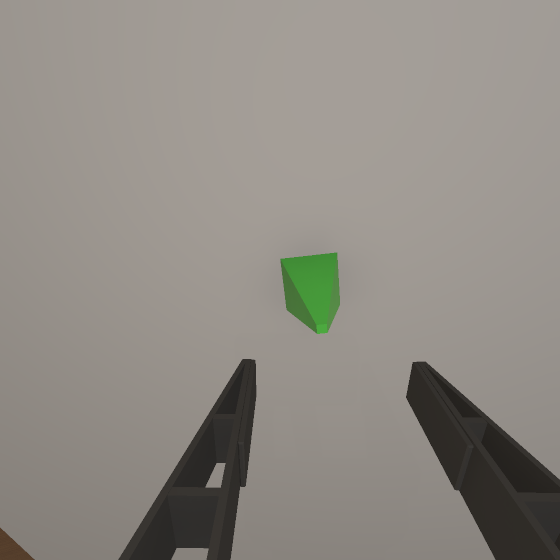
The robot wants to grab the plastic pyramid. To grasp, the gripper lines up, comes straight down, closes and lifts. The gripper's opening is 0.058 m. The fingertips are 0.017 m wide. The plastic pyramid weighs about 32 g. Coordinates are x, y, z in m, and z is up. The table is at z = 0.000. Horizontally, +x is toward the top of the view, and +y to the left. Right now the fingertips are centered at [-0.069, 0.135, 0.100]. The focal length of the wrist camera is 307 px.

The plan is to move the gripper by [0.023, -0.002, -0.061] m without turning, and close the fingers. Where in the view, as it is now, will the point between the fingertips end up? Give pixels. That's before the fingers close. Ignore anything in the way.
[321, 269]

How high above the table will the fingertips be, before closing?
0.039 m

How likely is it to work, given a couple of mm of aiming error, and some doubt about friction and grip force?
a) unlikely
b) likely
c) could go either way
a
